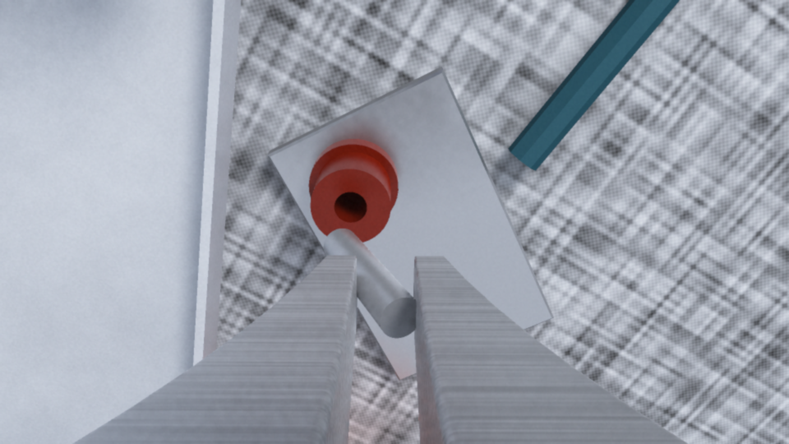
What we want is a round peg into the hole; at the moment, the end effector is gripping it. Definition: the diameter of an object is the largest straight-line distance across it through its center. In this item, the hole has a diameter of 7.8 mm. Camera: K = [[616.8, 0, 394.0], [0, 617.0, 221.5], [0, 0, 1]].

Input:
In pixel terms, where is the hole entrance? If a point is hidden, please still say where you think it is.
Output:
(350, 207)
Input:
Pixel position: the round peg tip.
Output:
(340, 245)
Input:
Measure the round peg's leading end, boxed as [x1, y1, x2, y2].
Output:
[323, 228, 357, 261]
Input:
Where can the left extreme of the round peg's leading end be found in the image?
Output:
(323, 244)
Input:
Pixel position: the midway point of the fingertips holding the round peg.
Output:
(385, 284)
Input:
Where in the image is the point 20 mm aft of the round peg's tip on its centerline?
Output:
(373, 284)
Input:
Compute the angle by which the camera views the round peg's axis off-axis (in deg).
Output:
28
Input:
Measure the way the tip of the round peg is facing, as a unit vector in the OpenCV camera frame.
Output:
[-0.38, -0.33, 0.87]
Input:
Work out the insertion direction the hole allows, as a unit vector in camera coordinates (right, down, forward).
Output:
[-0.01, -0.38, 0.92]
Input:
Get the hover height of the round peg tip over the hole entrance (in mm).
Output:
17.7
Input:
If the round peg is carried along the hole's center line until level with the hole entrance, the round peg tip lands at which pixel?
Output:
(345, 214)
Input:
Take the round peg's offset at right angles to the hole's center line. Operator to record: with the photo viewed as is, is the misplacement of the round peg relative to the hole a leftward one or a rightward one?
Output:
Leftward
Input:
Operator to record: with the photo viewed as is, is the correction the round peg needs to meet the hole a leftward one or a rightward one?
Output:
Rightward
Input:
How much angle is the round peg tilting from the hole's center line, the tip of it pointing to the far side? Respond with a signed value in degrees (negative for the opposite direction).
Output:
+6
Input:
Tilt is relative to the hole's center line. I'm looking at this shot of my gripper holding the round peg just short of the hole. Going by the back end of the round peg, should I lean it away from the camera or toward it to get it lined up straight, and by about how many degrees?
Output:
Away from the camera, 6°
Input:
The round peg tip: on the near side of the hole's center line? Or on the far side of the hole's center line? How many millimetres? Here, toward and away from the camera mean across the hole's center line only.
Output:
1.8 mm to the far side
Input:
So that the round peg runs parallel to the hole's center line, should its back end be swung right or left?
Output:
left
